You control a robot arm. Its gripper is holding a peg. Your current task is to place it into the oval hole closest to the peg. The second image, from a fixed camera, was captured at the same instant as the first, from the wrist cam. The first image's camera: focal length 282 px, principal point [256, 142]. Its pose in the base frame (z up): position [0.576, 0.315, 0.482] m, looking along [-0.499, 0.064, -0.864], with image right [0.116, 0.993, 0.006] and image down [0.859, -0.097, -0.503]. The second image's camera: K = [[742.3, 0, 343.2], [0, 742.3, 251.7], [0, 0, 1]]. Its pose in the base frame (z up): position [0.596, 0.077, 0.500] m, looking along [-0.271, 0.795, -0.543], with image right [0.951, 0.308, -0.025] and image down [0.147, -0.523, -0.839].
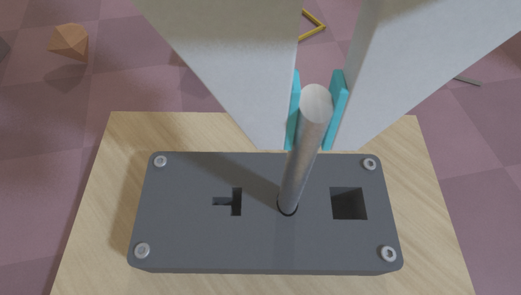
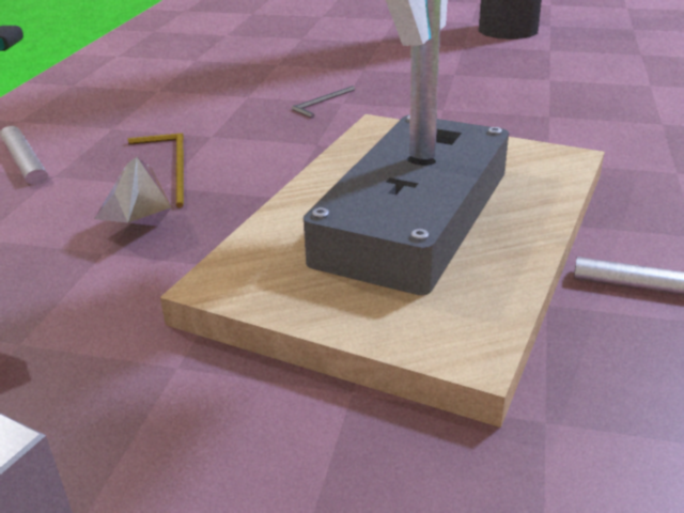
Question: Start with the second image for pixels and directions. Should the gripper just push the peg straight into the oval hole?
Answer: Yes. It's lined up and straight, so guide it straight in.
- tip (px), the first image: [287, 201]
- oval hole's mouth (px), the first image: [287, 202]
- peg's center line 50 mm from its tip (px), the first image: [308, 130]
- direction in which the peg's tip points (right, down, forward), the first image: [0.00, 0.51, 0.86]
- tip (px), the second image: [422, 154]
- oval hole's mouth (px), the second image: [421, 160]
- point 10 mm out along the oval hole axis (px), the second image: [422, 136]
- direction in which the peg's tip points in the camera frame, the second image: [0.03, 0.84, 0.54]
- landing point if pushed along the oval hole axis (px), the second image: [422, 160]
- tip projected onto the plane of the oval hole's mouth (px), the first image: [286, 203]
